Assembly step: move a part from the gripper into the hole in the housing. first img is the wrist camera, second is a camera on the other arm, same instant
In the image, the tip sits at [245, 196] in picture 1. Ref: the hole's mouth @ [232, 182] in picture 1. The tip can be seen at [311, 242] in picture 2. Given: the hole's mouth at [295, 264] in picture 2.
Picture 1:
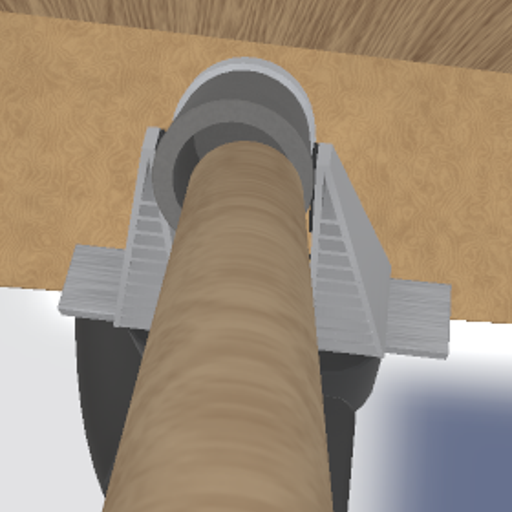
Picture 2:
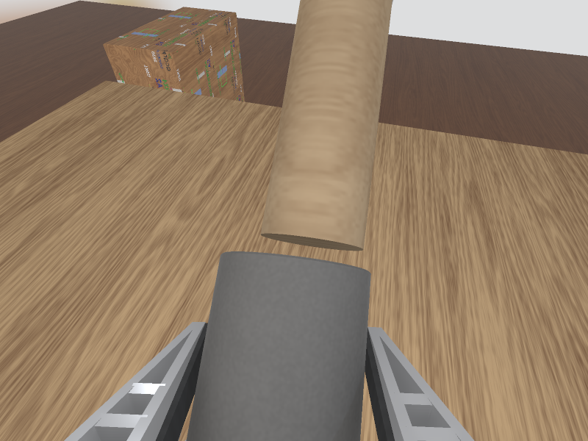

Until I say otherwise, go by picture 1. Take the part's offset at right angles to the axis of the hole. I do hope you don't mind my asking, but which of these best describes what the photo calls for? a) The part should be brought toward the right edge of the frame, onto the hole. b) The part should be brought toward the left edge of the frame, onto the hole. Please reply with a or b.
b
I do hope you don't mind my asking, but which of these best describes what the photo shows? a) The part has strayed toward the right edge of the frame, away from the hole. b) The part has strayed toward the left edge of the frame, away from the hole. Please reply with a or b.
a
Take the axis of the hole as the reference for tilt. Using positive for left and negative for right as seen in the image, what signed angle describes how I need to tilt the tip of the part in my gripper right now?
-2.4°
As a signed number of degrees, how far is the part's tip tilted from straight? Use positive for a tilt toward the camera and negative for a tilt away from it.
+4.4°
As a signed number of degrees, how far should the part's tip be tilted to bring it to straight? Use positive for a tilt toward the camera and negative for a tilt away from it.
-4.4°
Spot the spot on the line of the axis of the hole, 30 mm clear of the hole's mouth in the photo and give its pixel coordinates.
[219, 235]
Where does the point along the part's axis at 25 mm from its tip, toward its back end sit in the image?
[240, 256]
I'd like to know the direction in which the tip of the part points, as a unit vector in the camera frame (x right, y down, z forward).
[0.00, -0.50, 0.87]
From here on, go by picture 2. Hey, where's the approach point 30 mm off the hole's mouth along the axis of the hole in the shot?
[310, 140]
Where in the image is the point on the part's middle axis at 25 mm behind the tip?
[326, 135]
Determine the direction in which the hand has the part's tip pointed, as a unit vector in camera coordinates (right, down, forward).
[-0.15, 0.98, -0.15]
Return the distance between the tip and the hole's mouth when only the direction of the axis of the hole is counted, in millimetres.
5
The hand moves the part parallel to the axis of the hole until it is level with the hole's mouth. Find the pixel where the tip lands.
[308, 265]
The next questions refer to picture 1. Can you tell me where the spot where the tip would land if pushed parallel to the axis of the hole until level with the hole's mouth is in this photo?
[246, 189]
